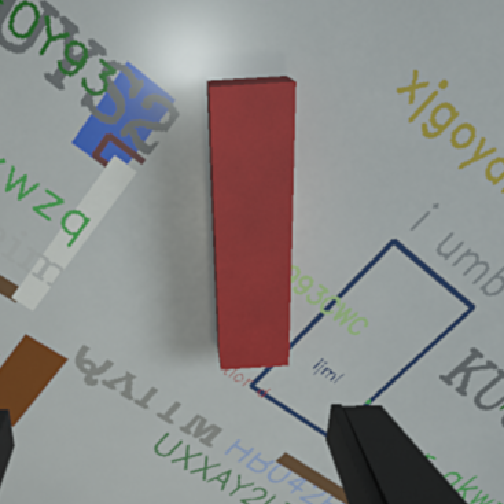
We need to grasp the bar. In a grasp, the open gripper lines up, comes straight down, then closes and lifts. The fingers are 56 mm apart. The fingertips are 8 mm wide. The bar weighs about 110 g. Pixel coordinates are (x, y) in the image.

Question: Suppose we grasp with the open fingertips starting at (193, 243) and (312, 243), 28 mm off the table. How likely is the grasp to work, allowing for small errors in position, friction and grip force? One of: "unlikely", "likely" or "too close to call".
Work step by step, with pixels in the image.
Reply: Way in: clear.
Between the pads: nothing. They close 5 mm short of it.
Answer: unlikely
